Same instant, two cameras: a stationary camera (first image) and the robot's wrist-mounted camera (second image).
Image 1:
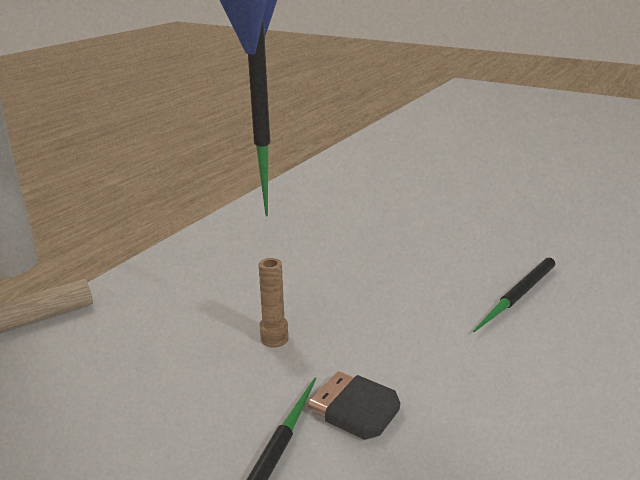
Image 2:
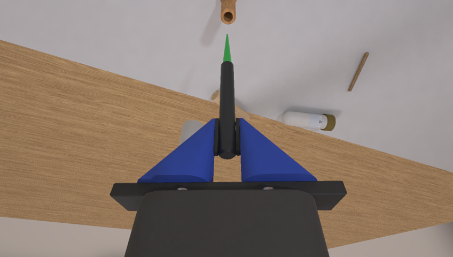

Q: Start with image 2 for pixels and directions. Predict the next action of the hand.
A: It's lined up and straight, so slide it straight in.
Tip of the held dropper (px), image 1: (266, 215)
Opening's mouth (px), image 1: (270, 263)
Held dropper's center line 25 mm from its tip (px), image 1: (264, 177)
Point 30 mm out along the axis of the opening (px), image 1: (267, 220)
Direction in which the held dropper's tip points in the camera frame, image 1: [0.02, 0.87, 0.49]
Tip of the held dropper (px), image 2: (227, 34)
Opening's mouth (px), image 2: (228, 16)
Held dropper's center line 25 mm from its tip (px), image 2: (227, 50)
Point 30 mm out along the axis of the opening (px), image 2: (227, 32)
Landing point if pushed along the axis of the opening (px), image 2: (227, 17)
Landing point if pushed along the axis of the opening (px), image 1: (269, 262)

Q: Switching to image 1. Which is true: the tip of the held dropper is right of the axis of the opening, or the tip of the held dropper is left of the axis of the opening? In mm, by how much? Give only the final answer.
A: 0.4 mm left
